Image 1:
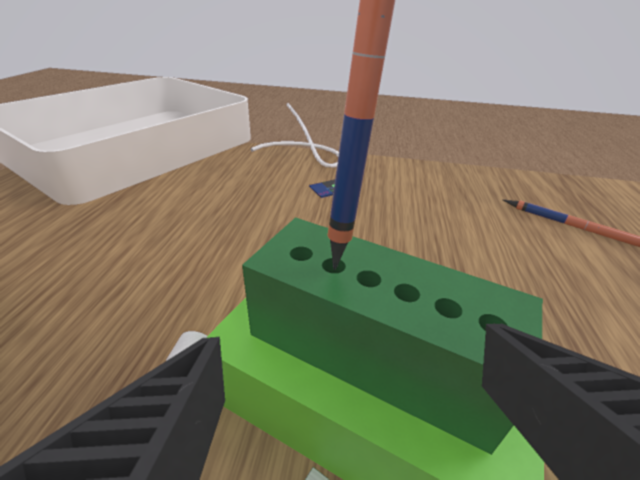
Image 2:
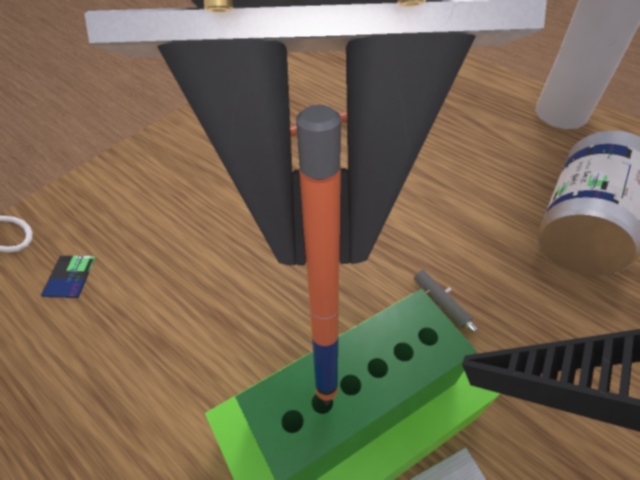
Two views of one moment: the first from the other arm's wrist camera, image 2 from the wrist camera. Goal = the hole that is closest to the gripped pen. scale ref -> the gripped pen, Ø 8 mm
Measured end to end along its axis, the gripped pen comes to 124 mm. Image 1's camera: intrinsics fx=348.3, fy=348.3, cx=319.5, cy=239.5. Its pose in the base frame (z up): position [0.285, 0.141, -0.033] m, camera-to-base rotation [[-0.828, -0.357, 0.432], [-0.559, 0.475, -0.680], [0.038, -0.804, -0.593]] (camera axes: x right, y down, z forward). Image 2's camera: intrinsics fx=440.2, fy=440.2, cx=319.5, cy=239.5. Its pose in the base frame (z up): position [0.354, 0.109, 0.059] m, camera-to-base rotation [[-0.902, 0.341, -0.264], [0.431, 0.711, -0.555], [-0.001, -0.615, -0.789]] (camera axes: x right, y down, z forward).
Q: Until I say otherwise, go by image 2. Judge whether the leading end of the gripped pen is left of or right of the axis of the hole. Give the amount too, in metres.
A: 0.0018 m right

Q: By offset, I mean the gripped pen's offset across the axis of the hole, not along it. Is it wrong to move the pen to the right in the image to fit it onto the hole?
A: Yes

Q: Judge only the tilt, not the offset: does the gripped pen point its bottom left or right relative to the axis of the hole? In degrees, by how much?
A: 1° right

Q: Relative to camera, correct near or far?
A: Far

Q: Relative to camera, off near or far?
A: Near

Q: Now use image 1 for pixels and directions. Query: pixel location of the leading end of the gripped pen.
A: (334, 268)

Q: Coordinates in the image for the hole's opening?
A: (333, 265)

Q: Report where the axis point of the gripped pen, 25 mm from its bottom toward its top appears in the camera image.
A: (345, 203)

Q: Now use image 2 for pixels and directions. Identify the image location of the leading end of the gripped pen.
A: (327, 404)

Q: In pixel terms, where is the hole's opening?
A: (322, 402)

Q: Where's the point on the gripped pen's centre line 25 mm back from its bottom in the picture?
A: (326, 374)

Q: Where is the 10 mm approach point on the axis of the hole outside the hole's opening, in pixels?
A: (322, 393)

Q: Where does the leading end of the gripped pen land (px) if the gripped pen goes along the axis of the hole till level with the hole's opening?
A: (327, 404)

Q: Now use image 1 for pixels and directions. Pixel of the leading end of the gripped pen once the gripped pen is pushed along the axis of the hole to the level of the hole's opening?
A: (334, 269)
